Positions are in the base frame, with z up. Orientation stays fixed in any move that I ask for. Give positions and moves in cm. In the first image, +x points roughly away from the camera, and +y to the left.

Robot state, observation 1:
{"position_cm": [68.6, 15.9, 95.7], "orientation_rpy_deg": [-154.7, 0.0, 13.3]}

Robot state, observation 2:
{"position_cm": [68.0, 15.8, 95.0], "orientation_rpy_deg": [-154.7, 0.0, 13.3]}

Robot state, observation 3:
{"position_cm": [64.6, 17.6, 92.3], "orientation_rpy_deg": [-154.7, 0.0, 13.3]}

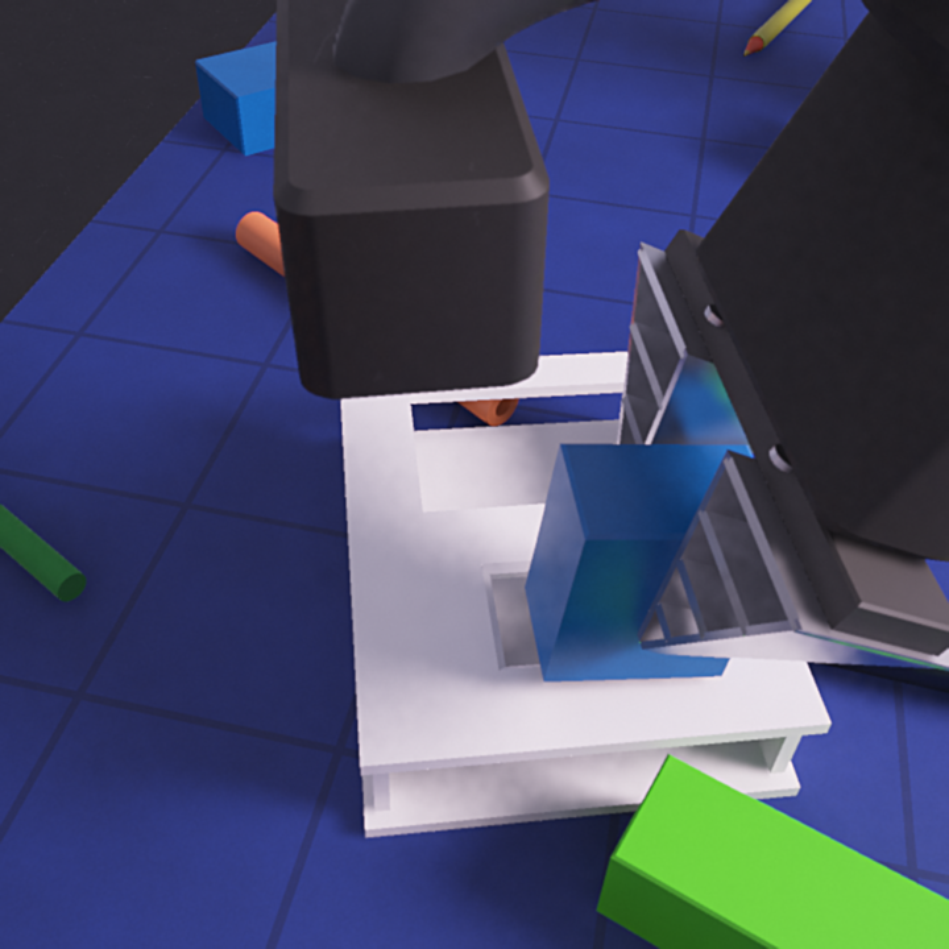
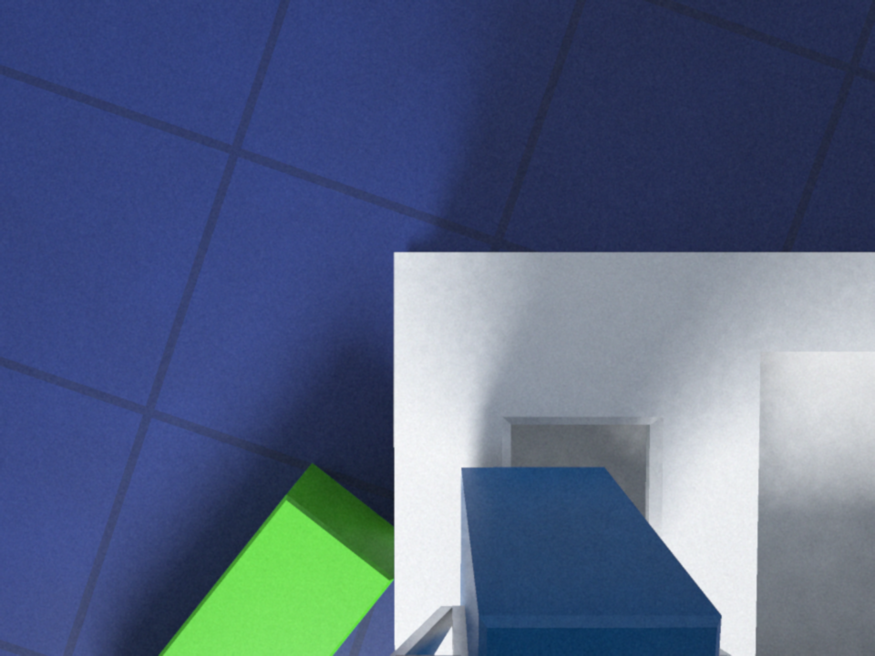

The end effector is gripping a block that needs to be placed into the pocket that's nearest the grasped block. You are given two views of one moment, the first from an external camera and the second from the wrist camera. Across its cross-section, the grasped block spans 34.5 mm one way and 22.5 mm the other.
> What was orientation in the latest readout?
[-154.7, 0.0, 13.3]

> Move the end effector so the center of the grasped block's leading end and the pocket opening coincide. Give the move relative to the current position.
[0.8, 0.7, -0.3]

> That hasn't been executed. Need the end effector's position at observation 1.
[68.6, 15.9, 95.7]
